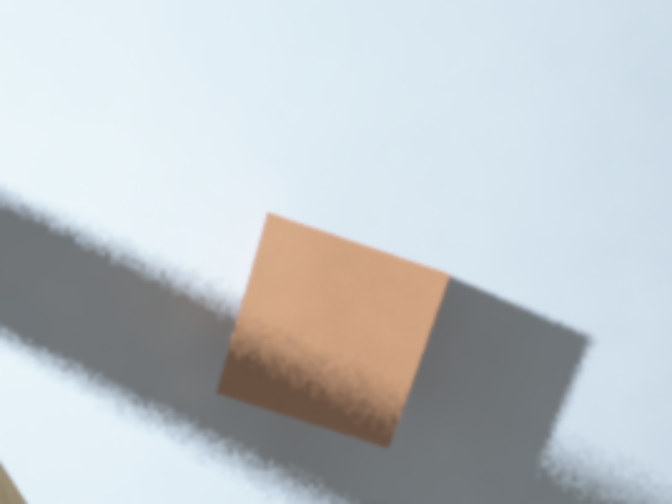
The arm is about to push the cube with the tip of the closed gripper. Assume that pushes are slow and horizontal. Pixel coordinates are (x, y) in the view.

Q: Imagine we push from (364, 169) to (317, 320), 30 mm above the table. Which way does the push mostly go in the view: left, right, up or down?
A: down

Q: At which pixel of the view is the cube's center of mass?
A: (334, 325)

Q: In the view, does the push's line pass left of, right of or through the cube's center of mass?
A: Left of it

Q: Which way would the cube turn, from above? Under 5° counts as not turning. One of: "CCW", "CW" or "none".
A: CCW
